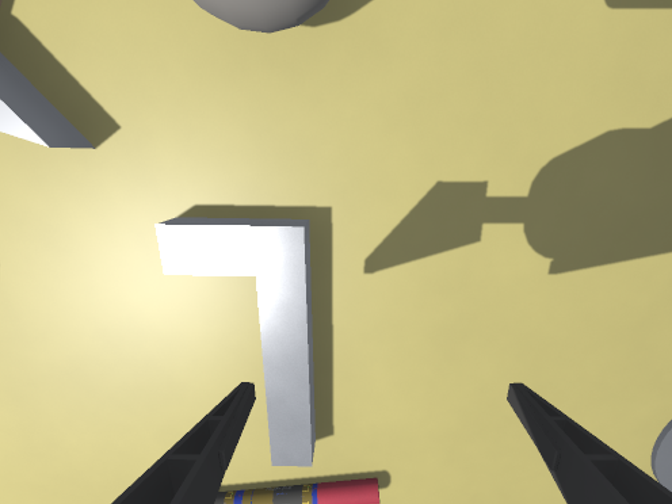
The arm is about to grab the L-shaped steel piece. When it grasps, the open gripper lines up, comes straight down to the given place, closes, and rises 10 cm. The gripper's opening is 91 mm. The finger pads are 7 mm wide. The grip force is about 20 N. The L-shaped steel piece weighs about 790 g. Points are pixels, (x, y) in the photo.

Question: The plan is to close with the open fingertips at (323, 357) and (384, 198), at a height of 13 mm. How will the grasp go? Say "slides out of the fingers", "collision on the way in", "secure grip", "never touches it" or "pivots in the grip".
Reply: never touches it
